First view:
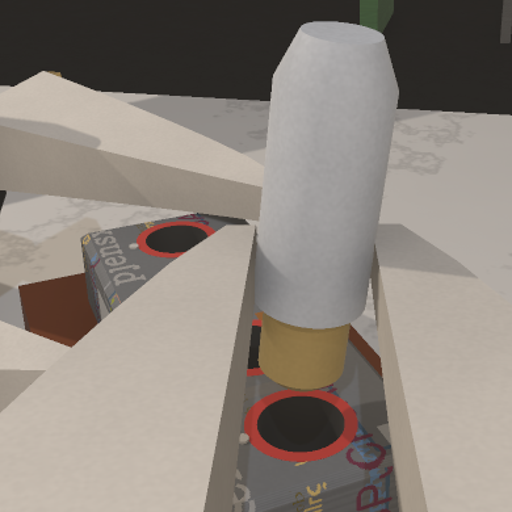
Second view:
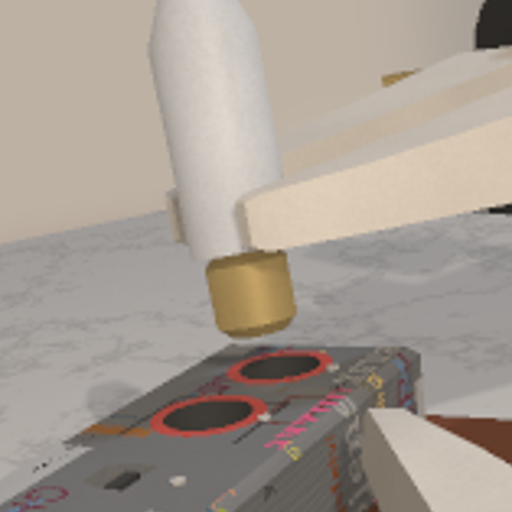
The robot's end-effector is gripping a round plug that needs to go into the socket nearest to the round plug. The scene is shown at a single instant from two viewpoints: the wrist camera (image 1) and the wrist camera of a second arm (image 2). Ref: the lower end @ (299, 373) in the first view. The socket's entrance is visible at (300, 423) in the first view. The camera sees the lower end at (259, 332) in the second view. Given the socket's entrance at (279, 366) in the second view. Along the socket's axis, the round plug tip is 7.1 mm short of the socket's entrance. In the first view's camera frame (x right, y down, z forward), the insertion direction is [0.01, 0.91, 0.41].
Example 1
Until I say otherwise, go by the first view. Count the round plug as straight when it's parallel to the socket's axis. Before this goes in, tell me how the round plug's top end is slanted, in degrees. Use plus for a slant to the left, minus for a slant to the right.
-7°
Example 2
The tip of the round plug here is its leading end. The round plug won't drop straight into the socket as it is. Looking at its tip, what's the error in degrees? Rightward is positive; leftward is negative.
-7°
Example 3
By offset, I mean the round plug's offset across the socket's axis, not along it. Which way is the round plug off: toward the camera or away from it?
Away from the camera, 3 mm.
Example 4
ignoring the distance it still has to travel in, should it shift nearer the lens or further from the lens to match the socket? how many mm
nearer the lens, 3 mm
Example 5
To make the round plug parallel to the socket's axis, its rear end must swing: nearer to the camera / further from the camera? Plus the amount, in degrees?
1° further
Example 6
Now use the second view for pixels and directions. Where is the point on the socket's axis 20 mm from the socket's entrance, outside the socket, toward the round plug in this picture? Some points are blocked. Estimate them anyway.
(264, 251)
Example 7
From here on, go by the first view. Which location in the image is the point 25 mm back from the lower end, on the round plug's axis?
(317, 232)
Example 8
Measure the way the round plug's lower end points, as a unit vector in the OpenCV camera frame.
[-0.11, 0.90, 0.42]
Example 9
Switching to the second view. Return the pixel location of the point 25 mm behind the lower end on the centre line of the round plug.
(229, 181)
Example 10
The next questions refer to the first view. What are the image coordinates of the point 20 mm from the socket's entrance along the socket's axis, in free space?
(299, 313)
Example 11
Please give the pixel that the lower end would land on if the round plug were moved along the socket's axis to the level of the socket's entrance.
(300, 409)
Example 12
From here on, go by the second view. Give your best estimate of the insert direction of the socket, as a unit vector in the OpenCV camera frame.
[0.16, 0.95, 0.28]
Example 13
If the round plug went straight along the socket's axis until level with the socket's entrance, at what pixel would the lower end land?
(264, 372)
